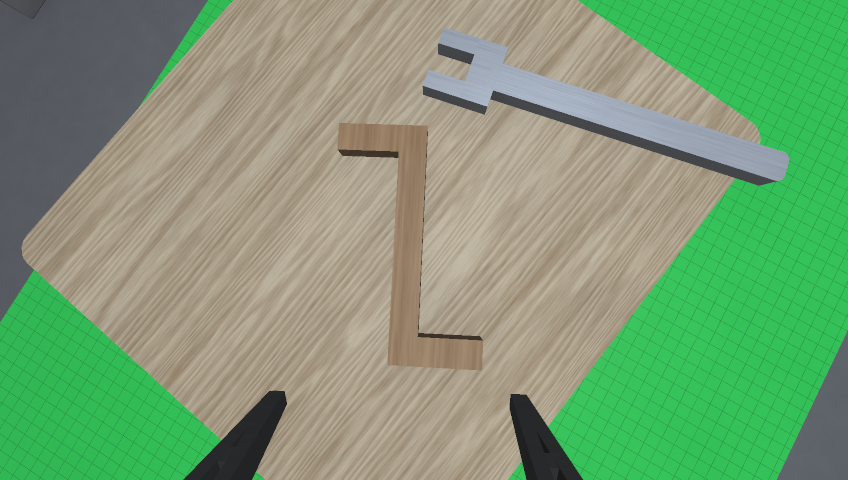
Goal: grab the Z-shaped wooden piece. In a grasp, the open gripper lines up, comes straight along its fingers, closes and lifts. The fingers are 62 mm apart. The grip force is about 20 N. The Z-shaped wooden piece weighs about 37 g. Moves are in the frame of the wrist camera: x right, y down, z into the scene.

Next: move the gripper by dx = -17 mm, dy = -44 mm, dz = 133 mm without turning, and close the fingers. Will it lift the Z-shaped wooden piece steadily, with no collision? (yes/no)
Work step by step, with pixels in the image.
Open fingertips: (342, 239) and (432, 239)
Their height above the table: 9 mm
Way in: clear.
The fingers overlap it by 6 mm from their tips.
Width at the pads: 18 mm
Once gripped, the pads press on it head-on.
Weight: about 37 g
Center of mass: (408, 242)
The pads can hold that.
Answer: yes

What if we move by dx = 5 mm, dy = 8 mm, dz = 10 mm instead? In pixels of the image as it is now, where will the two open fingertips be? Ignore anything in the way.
(314, 408) and (517, 411)

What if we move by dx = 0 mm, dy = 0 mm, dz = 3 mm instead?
(290, 391) and (506, 394)

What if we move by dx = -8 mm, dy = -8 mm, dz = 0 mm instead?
(257, 368) and (480, 370)

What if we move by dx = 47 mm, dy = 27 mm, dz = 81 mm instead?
(439, 373) and (558, 375)

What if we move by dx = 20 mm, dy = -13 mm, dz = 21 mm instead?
(369, 330) and (552, 332)

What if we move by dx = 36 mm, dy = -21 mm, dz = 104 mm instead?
(420, 278) and (524, 278)

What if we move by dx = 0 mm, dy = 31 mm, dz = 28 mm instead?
(317, 446) and (488, 449)
